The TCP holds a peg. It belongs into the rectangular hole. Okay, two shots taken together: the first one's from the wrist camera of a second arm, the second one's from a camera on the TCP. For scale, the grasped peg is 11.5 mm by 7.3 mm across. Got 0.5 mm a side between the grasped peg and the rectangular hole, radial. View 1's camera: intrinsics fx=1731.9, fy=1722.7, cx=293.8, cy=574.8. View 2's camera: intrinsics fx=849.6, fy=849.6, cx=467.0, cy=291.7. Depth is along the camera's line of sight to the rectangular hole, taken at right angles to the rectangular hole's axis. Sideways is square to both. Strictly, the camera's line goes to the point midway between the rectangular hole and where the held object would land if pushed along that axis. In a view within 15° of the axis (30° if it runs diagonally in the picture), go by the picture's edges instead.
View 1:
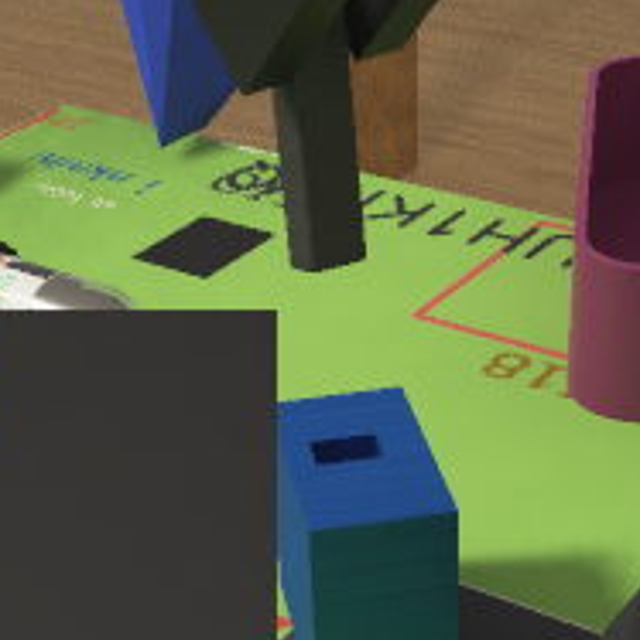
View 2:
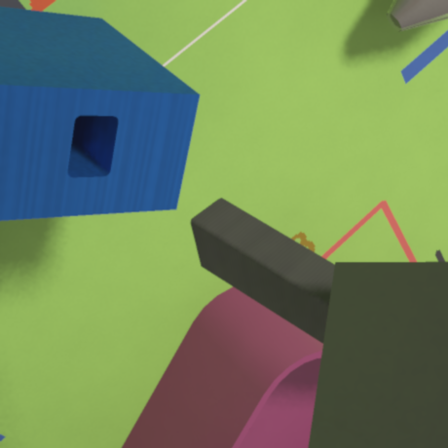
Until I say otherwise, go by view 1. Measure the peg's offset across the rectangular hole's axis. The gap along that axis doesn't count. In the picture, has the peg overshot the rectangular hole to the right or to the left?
It has overshot to the left.

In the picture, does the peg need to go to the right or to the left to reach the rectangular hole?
It needs to go to the right.

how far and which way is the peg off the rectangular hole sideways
2 mm left

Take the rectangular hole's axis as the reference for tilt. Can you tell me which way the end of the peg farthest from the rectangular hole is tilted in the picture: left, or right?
Left

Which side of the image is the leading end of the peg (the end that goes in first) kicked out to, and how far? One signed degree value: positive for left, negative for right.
-3.3°

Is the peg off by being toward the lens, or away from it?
Away from the lens, 3 mm.

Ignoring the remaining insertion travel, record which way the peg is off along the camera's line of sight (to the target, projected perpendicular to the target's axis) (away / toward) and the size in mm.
Away, 3 mm

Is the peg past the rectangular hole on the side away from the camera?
Yes

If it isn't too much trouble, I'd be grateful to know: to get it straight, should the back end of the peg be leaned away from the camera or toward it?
Toward
